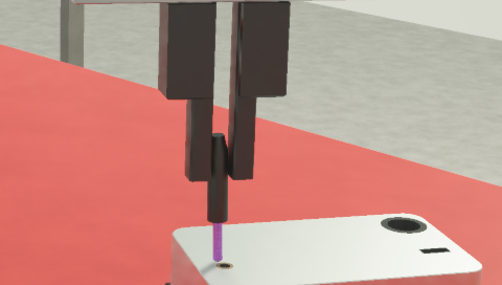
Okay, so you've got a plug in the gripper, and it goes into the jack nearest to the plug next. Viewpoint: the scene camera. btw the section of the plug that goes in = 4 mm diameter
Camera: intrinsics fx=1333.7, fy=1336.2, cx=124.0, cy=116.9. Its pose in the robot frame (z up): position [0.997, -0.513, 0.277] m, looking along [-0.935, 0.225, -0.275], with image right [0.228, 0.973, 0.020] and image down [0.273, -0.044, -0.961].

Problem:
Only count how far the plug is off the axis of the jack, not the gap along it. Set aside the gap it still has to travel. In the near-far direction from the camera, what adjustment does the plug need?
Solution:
Move it nearer the camera.
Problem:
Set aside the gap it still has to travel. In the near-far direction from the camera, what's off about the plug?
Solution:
It's too far from the camera.
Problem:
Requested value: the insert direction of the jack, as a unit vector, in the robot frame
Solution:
[0.00, 0.00, -1.00]
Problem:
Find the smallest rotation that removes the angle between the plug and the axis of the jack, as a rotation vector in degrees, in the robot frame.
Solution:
[-2, 0, 0]
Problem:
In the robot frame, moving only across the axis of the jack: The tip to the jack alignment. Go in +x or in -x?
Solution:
+x
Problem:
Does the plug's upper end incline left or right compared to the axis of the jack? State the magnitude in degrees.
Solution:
2° left
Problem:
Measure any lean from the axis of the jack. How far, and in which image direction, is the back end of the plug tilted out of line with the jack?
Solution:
2° to the left
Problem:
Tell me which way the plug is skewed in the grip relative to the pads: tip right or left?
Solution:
right
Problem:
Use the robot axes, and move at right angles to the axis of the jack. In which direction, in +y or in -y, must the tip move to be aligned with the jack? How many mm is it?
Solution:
1.9 mm +y
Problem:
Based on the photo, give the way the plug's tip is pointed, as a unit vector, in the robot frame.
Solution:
[0.00, 0.04, -1.00]
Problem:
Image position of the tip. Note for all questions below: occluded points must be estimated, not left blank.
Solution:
(217, 260)
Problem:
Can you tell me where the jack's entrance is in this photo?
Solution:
(224, 265)
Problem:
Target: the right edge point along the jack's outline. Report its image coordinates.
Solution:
(230, 266)
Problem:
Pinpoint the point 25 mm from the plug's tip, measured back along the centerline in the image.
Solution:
(217, 203)
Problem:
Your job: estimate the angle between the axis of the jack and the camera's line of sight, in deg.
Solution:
68
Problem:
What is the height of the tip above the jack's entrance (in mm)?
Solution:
1.1
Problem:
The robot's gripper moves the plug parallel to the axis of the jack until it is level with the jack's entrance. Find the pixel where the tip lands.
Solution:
(217, 262)
